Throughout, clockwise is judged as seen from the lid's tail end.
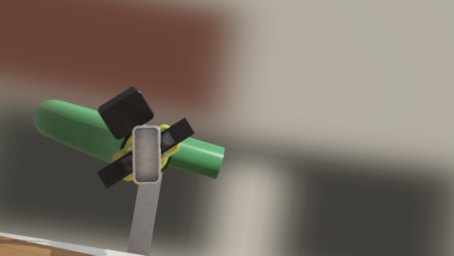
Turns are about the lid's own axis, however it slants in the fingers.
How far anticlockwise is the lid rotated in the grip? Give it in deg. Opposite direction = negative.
31

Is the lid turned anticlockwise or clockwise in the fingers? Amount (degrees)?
31° anticlockwise
